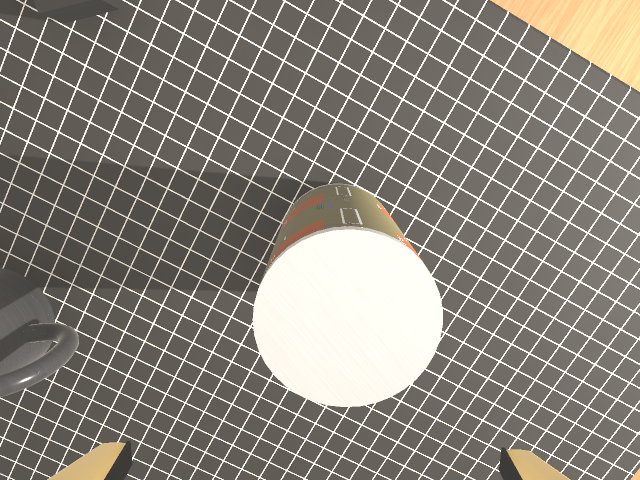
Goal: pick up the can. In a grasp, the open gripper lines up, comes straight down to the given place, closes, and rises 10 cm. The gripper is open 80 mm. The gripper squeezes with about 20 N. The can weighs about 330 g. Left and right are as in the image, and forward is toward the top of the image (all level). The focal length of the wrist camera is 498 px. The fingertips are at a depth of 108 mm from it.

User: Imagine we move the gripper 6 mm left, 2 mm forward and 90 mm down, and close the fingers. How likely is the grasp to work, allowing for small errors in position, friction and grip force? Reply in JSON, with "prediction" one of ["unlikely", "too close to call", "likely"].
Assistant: {"prediction": "unlikely"}

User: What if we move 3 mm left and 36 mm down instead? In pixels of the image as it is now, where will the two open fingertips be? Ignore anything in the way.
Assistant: (168, 370) and (445, 375)
